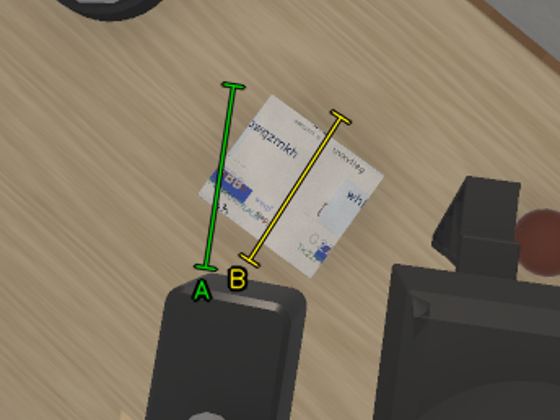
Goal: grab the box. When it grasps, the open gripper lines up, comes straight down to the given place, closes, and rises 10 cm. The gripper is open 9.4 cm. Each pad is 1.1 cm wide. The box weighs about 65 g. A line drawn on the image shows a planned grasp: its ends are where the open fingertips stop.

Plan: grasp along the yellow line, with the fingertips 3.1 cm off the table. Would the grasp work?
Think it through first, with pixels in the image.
Open fingertips: (249, 260) and (340, 117)
Way in: clear.
The fingers overlap it by 2.4 cm from their tips.
Width at the pads: 6.4 cm
Once gripped, the pads press on it head-on.
Weight: about 65 g
Center of mass: (295, 184), 0.2 cm horizontally from the middle of where it's gripped
The pads can hold that.
Answer: Yes.
